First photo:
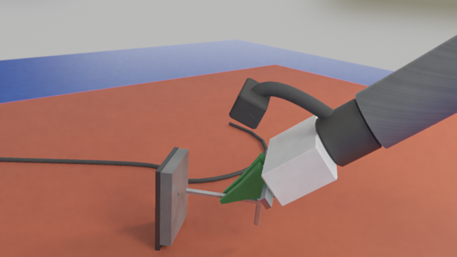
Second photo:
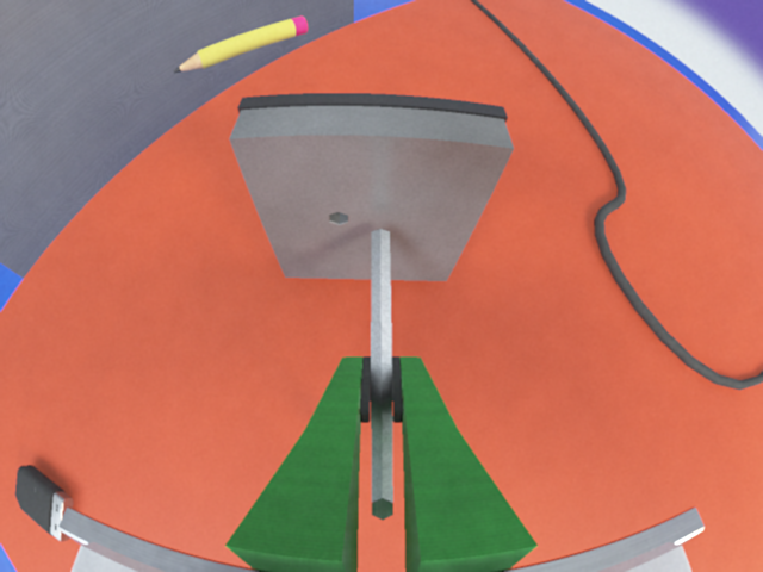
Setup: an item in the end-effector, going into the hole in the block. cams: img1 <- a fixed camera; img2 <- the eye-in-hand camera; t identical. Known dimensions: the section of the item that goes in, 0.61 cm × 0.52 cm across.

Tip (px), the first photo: [185, 190]
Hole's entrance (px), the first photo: [178, 195]
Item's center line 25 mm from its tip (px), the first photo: [210, 194]
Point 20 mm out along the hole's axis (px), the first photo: [198, 197]
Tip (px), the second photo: [380, 233]
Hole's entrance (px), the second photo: [338, 218]
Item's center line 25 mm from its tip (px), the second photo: [381, 315]
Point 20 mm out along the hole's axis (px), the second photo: [334, 279]
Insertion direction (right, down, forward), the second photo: [0.00, -0.91, 0.40]
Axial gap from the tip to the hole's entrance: 5 mm
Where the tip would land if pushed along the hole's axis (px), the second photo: [380, 219]
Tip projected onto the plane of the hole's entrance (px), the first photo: [181, 190]

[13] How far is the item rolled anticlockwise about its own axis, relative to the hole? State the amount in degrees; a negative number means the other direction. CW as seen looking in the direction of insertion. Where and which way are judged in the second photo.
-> 3.3

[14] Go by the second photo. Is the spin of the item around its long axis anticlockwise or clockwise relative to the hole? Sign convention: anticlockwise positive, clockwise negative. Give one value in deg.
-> 3.3

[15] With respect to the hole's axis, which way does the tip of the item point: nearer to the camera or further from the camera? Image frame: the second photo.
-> Nearer

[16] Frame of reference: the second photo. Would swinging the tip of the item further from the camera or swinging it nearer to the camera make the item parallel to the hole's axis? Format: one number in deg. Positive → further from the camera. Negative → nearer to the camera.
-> 2.2

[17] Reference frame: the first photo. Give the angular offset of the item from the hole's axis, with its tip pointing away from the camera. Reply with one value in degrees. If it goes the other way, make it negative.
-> -1.4

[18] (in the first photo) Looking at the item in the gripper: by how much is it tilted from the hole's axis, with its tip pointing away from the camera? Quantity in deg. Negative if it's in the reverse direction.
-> -1.4
